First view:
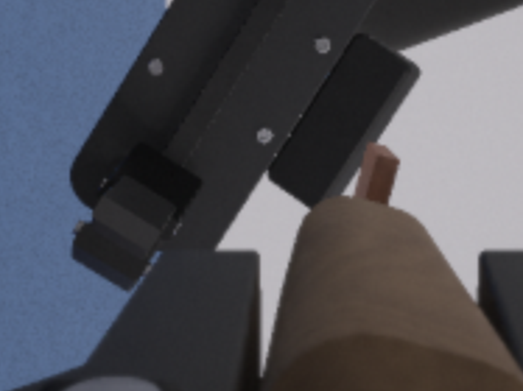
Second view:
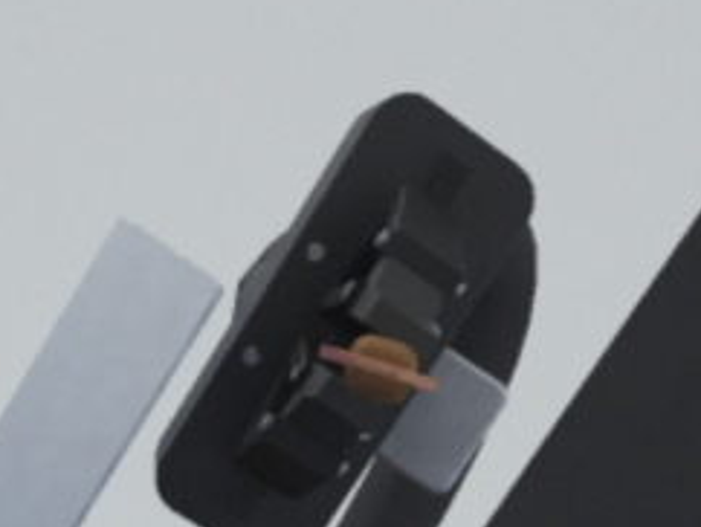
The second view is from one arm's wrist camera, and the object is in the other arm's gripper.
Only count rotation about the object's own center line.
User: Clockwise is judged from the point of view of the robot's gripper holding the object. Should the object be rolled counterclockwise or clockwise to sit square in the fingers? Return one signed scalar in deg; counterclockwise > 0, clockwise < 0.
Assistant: 15
